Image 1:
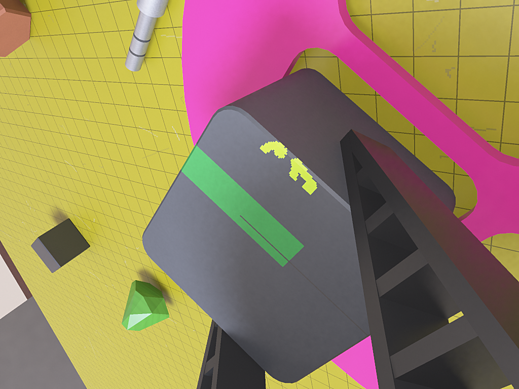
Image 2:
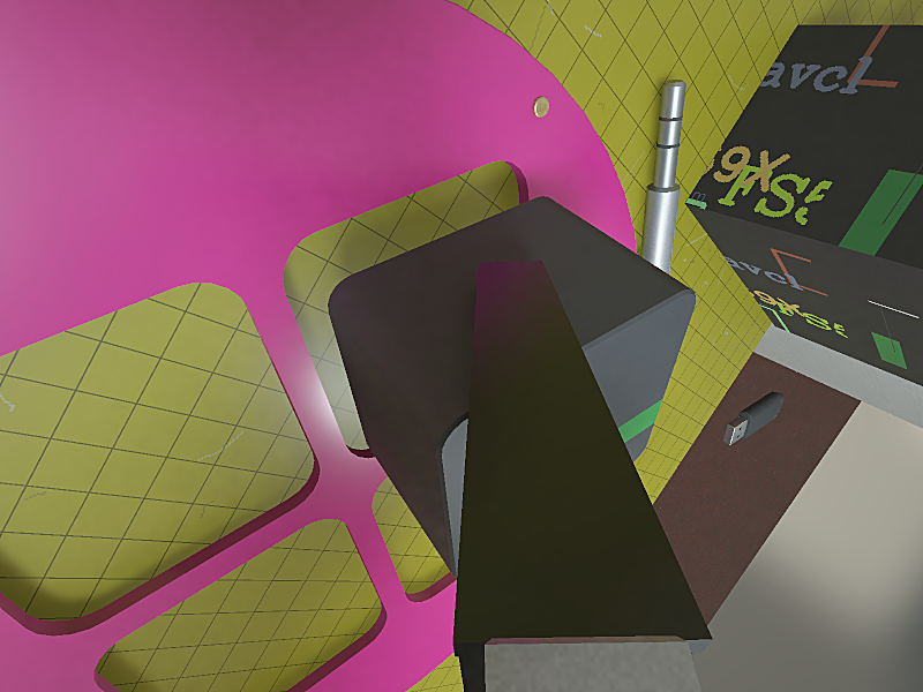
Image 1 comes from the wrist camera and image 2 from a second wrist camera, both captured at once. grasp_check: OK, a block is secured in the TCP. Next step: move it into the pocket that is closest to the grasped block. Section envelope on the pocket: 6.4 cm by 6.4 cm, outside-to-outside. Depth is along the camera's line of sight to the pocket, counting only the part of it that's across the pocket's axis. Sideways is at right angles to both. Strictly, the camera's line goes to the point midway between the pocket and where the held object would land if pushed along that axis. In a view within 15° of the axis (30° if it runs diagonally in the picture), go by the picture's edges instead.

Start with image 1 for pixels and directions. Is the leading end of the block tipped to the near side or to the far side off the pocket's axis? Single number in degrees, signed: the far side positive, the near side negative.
+11
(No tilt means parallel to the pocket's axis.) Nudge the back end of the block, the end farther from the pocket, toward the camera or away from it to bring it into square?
Away from it
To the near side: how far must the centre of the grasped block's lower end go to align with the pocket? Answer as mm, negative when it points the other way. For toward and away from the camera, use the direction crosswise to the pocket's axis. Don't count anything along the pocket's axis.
-0.1
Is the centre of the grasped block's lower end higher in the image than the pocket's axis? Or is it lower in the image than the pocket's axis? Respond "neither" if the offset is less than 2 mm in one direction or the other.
neither
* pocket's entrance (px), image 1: (335, 179)
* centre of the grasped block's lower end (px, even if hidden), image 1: (322, 192)
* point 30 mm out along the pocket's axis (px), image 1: (282, 232)
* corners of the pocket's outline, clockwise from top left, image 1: (309, 31), (495, 198), (354, 289), (229, 167)
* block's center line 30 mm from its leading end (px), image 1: (277, 242)
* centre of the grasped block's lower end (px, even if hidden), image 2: (455, 331)
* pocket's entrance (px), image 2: (436, 317)
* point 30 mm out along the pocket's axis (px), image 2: (512, 373)
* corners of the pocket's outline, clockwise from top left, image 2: (268, 250), (524, 149), (542, 360), (356, 471)
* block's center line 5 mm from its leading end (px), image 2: (467, 343)
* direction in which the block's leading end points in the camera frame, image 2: [-0.55, -0.58, 0.60]
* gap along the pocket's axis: 8.4 mm
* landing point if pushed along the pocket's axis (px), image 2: (436, 318)
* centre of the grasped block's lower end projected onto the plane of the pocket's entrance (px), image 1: (335, 179)
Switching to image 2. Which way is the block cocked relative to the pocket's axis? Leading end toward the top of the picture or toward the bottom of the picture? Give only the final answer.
up
